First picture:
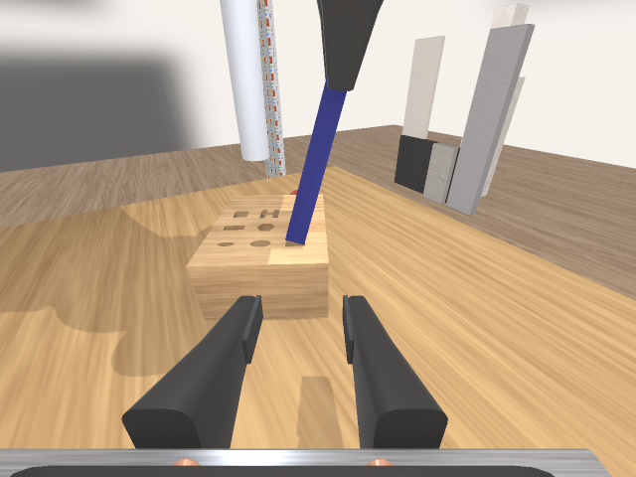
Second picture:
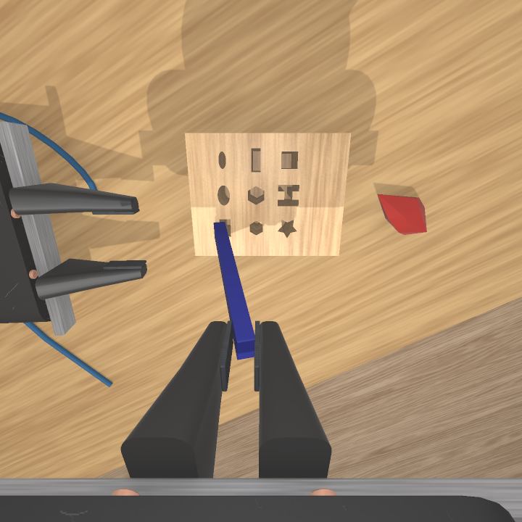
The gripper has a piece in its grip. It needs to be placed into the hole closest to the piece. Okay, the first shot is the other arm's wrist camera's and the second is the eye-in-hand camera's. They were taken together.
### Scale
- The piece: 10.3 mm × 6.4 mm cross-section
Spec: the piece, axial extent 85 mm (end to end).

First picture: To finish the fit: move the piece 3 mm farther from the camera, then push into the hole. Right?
No. Swing the piece's back end 18° left and 12° closer to the camera, pivoting on its tip. Then make that move, and push it straight in.
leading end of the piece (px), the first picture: x=294, y=240
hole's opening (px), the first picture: x=295, y=242
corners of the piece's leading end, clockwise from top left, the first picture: x=285, y=236, x=304, y=241, x=304, y=245, x=285, y=240
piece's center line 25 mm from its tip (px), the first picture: x=307, y=195
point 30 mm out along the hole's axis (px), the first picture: x=291, y=191
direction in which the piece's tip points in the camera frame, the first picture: [-0.27, 0.92, 0.28]
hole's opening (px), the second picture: x=225, y=228
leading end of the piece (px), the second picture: x=219, y=229
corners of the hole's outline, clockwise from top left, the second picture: x=219, y=219, x=230, y=219, x=231, y=236, x=220, y=236
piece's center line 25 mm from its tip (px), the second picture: x=224, y=253
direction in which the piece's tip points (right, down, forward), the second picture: [-0.23, -0.58, 0.78]
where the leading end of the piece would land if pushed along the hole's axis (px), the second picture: x=220, y=228
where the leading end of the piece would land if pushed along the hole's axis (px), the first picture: x=295, y=245

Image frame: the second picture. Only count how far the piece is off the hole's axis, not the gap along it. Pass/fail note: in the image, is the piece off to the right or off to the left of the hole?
Off to the left

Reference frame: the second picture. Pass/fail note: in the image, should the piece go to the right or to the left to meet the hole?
To the right
